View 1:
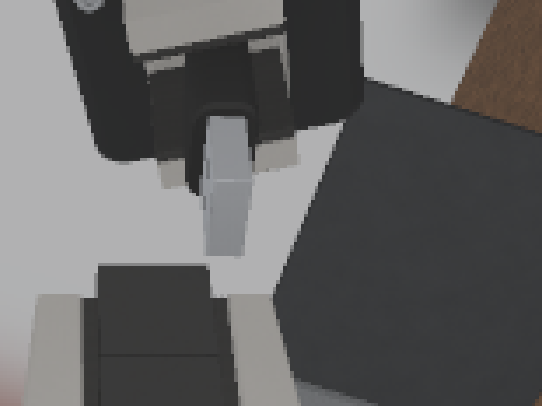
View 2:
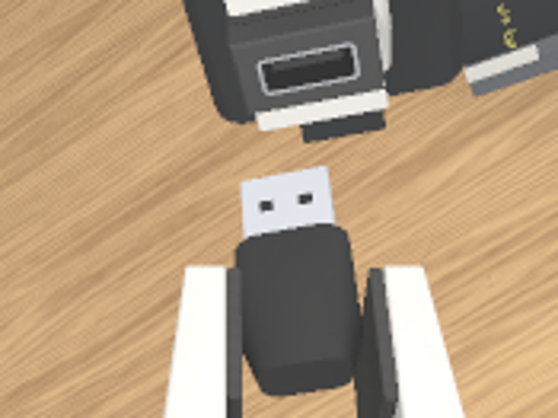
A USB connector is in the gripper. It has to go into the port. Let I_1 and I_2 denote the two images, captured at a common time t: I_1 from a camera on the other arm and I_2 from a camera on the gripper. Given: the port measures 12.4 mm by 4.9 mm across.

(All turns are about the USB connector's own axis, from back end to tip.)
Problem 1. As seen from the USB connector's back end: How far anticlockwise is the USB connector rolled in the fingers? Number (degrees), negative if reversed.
+13

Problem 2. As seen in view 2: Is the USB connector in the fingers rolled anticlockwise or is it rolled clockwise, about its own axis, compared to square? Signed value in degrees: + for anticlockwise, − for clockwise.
+13
